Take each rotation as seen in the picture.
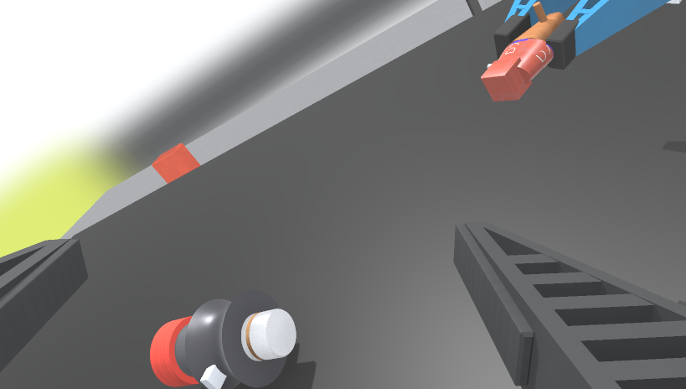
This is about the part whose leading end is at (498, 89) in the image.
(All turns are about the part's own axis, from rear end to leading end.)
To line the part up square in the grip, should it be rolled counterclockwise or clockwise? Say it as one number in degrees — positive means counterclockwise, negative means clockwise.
-17

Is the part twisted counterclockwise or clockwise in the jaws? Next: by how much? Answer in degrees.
Counterclockwise, 17°
